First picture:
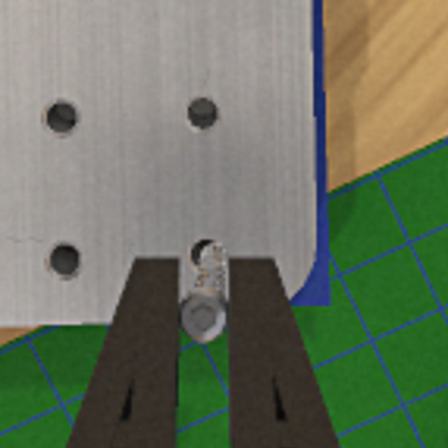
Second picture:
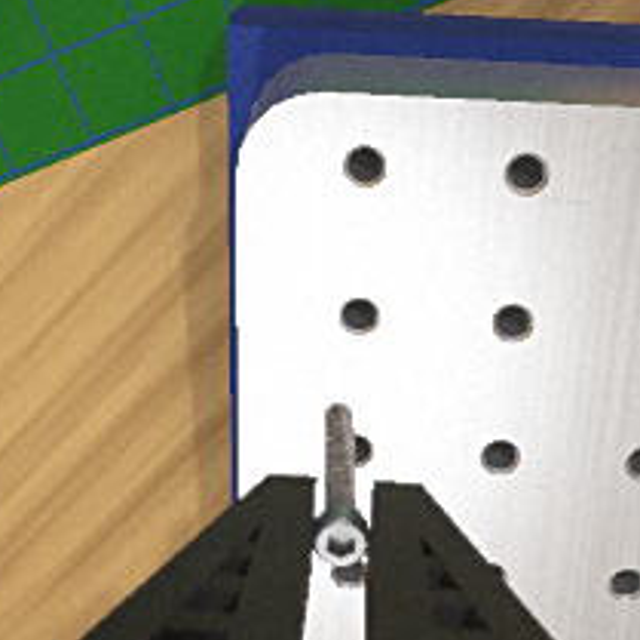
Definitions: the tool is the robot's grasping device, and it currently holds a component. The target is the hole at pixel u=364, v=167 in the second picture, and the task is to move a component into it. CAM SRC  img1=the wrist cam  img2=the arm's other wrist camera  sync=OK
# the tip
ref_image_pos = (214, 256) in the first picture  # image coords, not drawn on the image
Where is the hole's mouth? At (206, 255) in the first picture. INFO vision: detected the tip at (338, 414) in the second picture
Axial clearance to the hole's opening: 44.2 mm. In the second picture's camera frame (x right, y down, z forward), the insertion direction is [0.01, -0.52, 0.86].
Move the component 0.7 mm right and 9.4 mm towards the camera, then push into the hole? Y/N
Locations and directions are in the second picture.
No. Tilt the component's back end 3° left, pivoting on its tip. Then make that move, and push it straight in.
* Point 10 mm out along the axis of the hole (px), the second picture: (362, 196)
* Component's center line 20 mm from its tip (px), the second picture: (340, 521)
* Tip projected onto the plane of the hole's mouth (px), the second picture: (353, 242)
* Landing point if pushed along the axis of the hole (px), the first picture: (212, 185)
